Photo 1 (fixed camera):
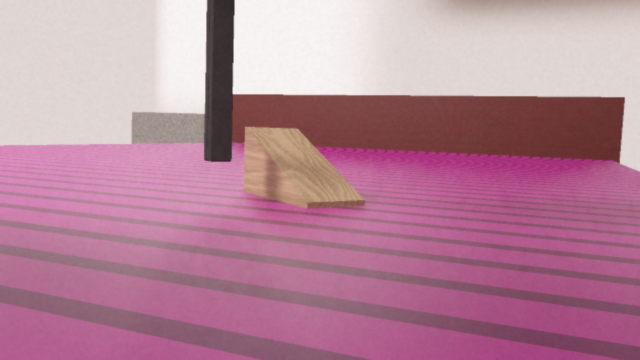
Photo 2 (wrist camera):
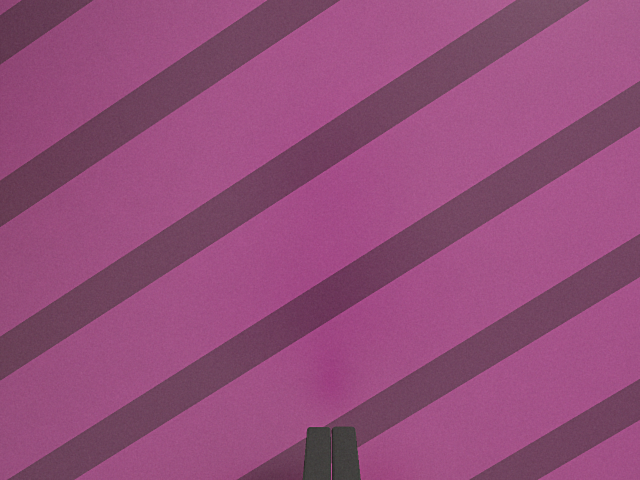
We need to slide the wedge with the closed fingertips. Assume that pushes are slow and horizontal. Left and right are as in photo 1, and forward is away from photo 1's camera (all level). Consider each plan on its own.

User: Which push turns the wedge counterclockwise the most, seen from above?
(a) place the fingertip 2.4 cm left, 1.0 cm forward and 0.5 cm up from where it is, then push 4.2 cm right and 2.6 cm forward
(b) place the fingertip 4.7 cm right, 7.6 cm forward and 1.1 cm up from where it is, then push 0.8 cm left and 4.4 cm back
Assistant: (b)

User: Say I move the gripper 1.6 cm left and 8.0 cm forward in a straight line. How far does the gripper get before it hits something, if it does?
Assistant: All the way

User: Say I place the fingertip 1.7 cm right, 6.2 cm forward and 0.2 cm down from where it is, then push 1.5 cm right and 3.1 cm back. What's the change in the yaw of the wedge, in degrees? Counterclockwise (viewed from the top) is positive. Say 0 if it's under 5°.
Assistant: 0

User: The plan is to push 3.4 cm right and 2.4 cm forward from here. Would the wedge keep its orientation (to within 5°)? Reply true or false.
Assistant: false

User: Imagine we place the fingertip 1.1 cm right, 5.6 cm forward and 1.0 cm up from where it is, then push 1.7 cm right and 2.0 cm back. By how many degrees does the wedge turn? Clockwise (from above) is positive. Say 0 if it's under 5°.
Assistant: 0

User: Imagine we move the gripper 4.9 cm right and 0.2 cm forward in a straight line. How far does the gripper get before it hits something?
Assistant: About 2.2 cm

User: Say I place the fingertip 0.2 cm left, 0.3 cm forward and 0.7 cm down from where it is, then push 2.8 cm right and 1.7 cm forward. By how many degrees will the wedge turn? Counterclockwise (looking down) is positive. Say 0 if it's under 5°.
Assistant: -9

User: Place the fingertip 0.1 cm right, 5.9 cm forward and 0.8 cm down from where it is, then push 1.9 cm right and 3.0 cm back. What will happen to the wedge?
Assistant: It slides, and turns counterclockwise by about 5° (seen from above).

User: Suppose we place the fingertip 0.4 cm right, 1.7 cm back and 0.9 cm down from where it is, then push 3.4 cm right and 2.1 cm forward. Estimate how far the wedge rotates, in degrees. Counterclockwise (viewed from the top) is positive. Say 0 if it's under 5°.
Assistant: 20

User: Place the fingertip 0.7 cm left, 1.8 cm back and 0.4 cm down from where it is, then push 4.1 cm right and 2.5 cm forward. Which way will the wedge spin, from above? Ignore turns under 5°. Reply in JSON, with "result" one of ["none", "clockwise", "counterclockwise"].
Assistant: {"result": "counterclockwise"}
